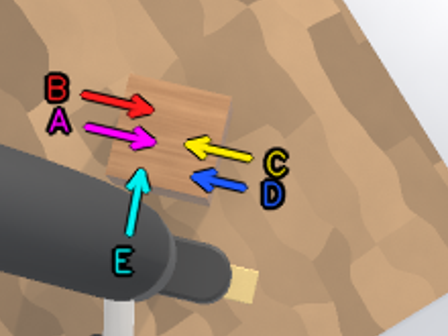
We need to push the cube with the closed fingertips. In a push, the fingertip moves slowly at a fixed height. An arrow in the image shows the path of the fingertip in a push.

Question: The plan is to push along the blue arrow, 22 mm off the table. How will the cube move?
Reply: It slides, and turns clockwise by about 15° (seen from above).
